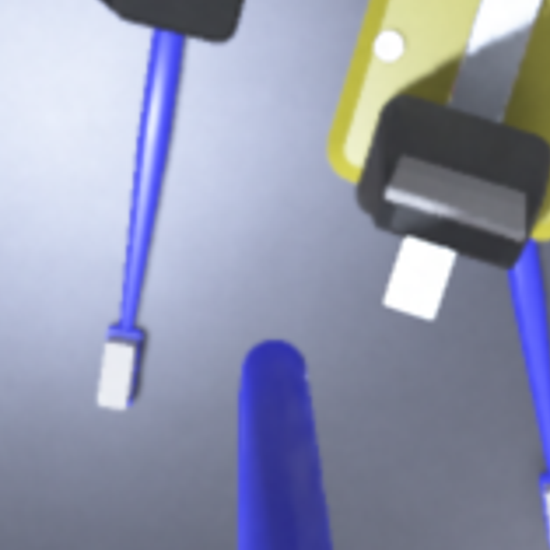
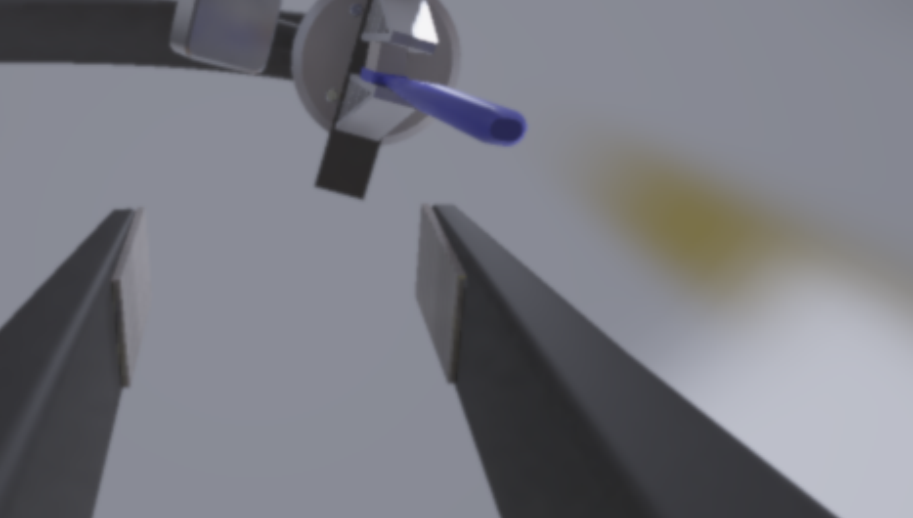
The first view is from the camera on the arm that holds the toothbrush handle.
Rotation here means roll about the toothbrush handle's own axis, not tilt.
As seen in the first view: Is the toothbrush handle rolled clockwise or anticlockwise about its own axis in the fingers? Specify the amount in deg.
Clockwise, 6 degrees
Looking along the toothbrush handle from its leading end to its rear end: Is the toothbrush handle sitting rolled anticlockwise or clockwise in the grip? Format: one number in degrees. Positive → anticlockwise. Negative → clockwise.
6
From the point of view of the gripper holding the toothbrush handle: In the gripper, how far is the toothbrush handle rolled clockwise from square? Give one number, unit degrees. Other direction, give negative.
6
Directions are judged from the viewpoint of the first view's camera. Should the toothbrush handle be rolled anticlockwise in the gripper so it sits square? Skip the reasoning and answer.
Yes
